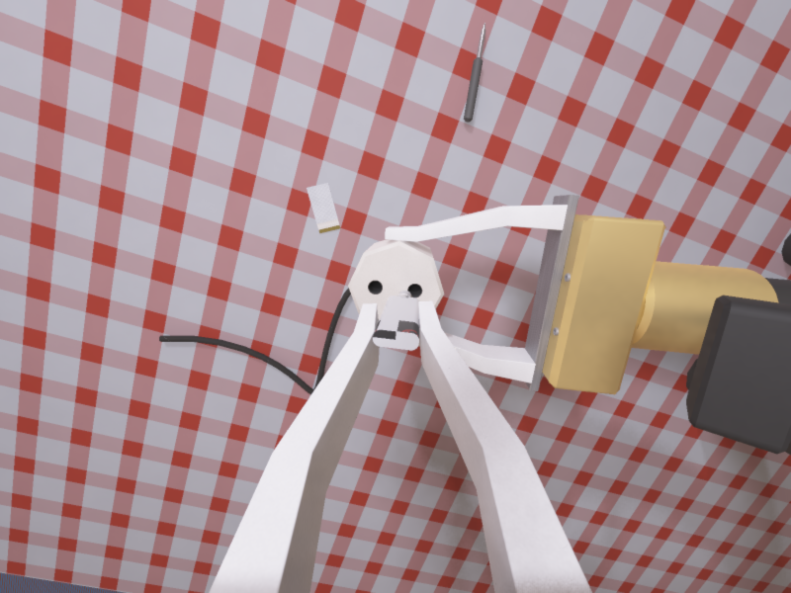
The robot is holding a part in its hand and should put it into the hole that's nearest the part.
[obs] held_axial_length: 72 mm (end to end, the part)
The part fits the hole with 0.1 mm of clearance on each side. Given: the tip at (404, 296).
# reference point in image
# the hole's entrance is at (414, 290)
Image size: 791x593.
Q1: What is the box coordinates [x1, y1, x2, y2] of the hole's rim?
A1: [407, 283, 422, 297]

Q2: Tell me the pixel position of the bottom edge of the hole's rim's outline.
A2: (414, 297)

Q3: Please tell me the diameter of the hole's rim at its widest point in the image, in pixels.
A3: 14 px

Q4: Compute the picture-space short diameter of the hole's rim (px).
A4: 14 px

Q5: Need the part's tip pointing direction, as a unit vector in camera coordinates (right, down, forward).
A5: [0.08, -0.24, 0.97]

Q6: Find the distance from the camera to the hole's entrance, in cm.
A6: 20.5 cm

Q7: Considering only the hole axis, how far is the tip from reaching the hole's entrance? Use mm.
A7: Can't tell exactly from nearly end-on: roughly 0 to 9 mm. A look from the side would settle it.

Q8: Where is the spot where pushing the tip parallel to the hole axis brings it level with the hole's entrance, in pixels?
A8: (404, 296)

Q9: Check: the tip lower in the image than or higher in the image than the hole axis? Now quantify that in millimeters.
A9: lower, 3.6 mm

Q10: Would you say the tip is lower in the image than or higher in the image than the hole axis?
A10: lower

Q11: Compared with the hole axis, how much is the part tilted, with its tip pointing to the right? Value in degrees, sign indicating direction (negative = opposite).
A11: 1

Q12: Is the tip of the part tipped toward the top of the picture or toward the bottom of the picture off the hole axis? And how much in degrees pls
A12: down, 1°

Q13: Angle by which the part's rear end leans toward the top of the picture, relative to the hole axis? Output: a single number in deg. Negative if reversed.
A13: 1

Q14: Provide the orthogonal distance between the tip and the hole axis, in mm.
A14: 7.1 mm

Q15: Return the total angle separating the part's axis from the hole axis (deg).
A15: 2°
